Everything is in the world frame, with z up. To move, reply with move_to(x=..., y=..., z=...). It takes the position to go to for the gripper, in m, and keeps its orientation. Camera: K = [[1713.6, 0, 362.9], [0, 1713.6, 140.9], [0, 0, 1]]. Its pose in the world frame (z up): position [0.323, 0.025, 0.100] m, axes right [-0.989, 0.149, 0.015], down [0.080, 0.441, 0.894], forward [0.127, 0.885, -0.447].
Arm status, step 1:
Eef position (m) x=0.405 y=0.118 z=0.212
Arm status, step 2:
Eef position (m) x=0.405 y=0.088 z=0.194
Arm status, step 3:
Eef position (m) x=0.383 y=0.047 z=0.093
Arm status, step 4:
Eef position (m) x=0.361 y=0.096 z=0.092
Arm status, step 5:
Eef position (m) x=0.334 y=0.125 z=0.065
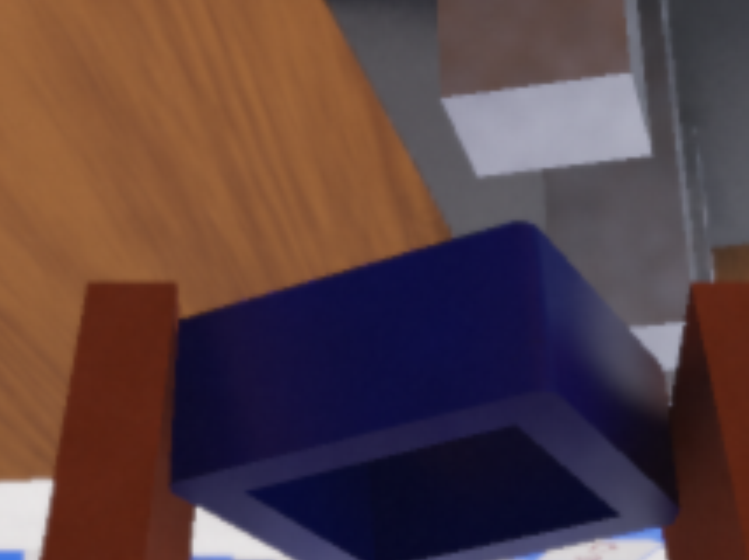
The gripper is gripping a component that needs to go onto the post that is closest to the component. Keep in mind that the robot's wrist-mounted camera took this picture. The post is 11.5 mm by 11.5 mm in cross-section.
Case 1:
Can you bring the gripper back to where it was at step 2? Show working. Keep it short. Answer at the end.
Now at x=0.334 y=0.125 z=0.065
Move by x=0.071 y=-0.037 z=0.129
x: 0.334 + 0.071 = 0.405
y: 0.125 - 0.037 = 0.088
z: 0.065 + 0.129 = 0.194
Answer: move_to(x=0.405, y=0.088, z=0.194)
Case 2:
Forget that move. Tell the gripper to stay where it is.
move_to(x=0.334, y=0.125, z=0.065)
